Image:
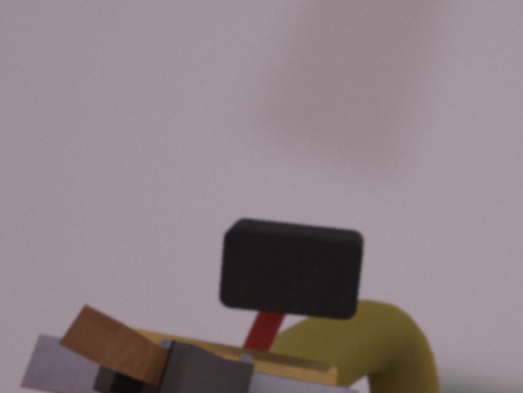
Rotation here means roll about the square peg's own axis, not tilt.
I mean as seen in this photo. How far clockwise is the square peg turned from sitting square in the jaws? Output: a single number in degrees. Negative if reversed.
15.8
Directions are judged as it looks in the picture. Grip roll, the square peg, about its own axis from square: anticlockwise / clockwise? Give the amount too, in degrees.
Clockwise, 15.8°
